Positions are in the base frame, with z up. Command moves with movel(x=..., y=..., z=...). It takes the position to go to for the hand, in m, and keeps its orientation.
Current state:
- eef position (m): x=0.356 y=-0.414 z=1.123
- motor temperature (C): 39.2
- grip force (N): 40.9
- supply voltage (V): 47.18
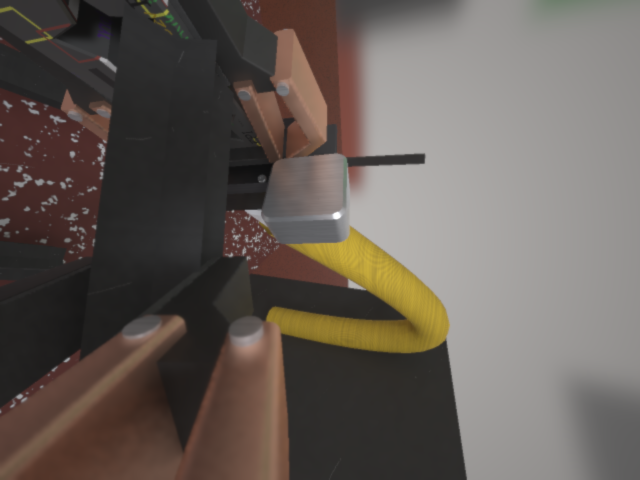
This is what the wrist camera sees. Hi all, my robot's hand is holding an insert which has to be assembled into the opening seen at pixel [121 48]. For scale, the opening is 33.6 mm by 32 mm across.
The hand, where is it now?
x=0.356 y=-0.414 z=1.123
